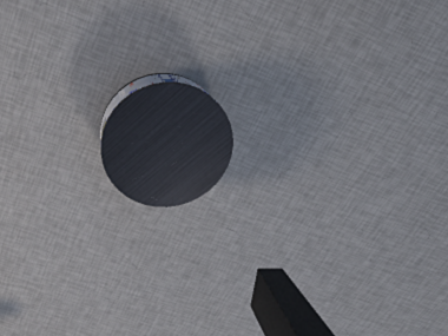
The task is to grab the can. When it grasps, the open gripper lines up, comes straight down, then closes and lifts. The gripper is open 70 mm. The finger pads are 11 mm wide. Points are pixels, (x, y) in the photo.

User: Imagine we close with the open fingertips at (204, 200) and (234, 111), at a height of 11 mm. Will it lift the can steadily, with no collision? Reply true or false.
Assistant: false
